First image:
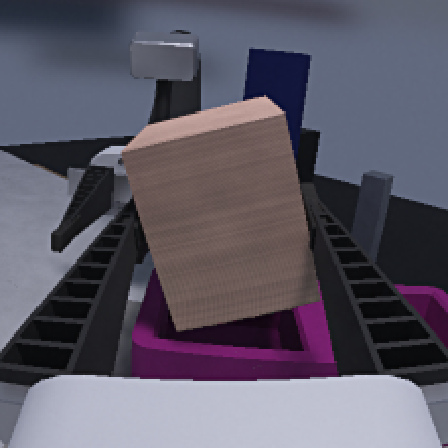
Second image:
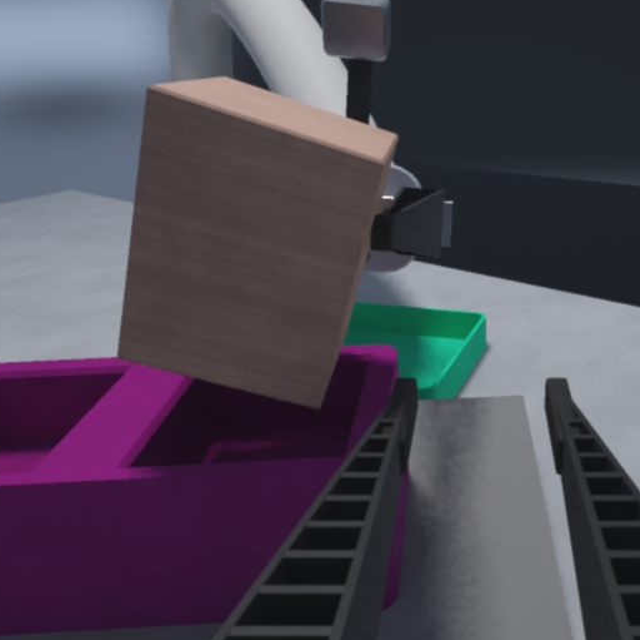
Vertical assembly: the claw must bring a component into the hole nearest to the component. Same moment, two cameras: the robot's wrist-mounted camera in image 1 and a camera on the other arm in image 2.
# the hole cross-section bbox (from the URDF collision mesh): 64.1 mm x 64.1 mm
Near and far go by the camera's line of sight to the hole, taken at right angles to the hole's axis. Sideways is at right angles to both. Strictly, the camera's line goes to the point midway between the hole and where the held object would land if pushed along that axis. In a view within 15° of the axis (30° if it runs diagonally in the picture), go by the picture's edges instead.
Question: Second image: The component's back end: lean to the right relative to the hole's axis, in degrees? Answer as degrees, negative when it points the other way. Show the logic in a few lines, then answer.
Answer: Leading end at [248, 345]
50 mm back along its center line: [276, 204]
If it were straight, that would be at [216, 197]
The difference has a component of 57.2 px to the right
At about 3.41 px/mm, that's 57.2 / 3.41 = 16.8 mm
Its back end leans asin(16.8 / 50) = 20° that way, so its leading end points to the left
Answer: 20

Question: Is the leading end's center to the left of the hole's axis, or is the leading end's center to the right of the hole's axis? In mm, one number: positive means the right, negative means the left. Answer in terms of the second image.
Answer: -0.8

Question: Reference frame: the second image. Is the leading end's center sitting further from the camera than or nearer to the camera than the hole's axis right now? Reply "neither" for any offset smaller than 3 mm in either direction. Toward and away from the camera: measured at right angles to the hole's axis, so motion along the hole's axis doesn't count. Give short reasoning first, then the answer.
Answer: The second image: leading end at [248, 345], hole at [262, 402]
The first image: leading end at [245, 284], hole at [231, 306]
Let g be the gap along the axis, d the offset away from the second image's camera, and s the offset to the right in the second image
s ≈ -0.8 mm
In the second image it looks 20.1 mm out along the axis: 0.88 g + 0.47 d = 20.1
In the first image it looks 11.2 mm out along the axis: 0.87 g - 0.45 d - 0.21 s = 11.2
Solving: g = 17.7 mm, d = 9.7 mm
Answer: further

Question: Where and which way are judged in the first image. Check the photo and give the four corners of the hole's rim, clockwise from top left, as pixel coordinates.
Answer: [172, 271], [286, 283], [305, 348], [157, 335]

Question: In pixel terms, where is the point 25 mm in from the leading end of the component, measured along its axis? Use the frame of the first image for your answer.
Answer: [232, 235]

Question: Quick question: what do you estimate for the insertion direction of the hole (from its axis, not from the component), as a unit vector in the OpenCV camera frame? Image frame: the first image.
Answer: [-0.12, 0.97, 0.22]

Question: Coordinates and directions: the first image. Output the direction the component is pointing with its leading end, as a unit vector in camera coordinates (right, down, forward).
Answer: [0.23, 0.94, 0.24]

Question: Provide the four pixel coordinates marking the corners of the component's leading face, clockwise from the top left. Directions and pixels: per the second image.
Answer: [121, 359], [190, 292], [343, 334], [317, 409]

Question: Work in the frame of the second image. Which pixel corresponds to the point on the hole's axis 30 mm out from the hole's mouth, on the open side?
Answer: [245, 321]

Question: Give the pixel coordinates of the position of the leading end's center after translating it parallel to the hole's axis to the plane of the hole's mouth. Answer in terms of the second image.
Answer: [257, 390]

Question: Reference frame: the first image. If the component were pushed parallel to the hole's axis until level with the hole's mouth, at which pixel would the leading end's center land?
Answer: [240, 316]

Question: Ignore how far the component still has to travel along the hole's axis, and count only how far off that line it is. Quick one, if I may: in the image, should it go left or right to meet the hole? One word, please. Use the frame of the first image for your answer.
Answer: left
